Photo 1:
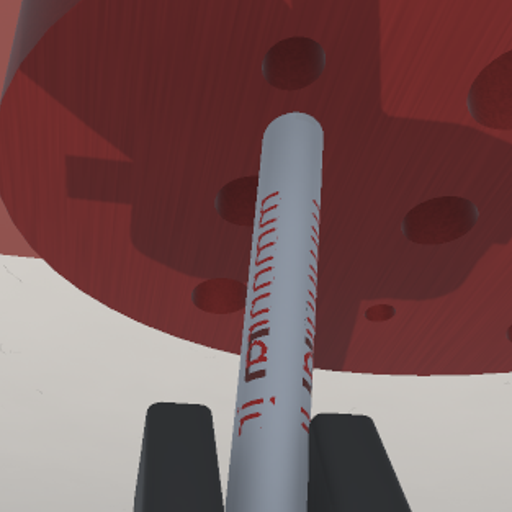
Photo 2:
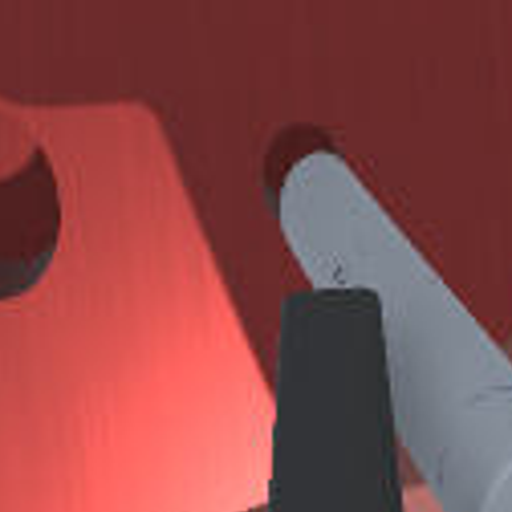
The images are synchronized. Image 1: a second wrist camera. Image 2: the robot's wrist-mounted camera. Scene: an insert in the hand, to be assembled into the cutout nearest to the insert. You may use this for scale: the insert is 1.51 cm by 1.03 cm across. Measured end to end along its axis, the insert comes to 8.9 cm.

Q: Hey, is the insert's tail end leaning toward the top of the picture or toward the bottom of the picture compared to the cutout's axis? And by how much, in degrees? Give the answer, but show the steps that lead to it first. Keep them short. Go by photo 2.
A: Tip at (319, 207)
50 mm back along its center line: (415, 347)
If it were straight, that would be at (360, 322)
The difference has a component of 28.7 px toward the bottom of the picture
At about 9.73 px/mm, that's 28.7 / 9.73 = 2.9 mm
Its tail end leans asin(2.9 / 50) = 3° that way, so its tip points toward the top of the picture
Answer: Down, 3°
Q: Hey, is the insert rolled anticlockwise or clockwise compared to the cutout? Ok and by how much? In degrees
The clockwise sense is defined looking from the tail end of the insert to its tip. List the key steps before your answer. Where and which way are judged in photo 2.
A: Across its tip, its midline runs from (283, 210) to (354, 204)
Matched to the cutout, that would run from (284, 212) to (354, 203)
So it's rolled about 2° clockwise
Answer: Clockwise, 2°
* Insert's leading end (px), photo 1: (292, 137)
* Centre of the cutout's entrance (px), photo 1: (293, 64)
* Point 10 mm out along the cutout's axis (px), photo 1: (295, 107)
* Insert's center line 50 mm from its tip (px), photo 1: (272, 416)
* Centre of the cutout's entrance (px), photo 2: (304, 180)
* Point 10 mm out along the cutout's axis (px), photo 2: (310, 195)
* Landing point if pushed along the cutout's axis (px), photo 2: (310, 181)
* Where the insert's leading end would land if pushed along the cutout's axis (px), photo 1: (290, 63)
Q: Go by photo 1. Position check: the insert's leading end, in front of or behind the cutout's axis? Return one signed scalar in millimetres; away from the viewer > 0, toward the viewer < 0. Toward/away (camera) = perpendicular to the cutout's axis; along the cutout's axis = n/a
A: -0.3
